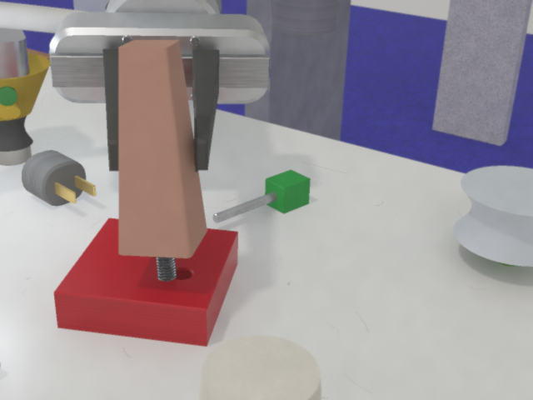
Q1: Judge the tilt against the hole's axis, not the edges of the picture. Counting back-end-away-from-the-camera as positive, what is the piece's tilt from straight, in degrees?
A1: 7 degrees
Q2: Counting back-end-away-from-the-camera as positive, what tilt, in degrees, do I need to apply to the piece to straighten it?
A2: -7 degrees
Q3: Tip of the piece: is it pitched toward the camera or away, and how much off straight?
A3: Toward, 7°
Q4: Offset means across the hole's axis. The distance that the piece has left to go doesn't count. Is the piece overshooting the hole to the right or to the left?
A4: left
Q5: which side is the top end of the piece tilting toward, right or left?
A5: left
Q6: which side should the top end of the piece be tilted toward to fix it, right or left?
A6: right
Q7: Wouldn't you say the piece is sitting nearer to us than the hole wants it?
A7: Yes
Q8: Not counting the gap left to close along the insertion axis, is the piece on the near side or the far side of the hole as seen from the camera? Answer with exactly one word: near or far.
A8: near
